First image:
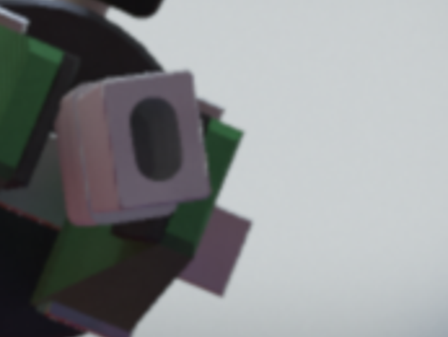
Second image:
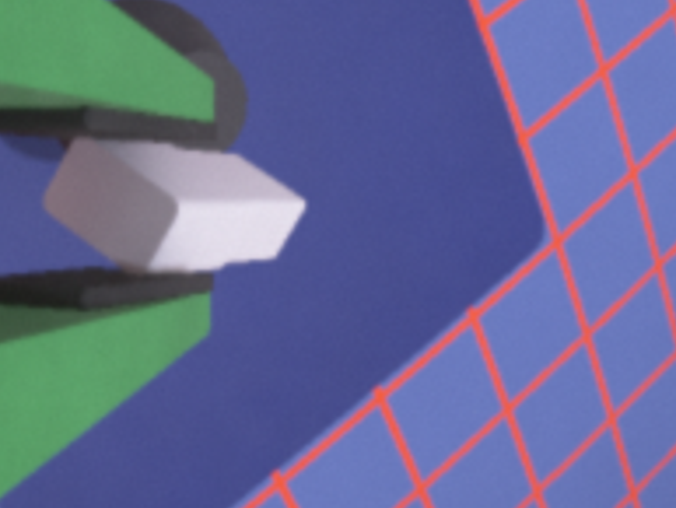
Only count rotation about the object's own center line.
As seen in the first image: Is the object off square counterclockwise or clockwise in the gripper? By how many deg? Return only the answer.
counterclockwise, 31°
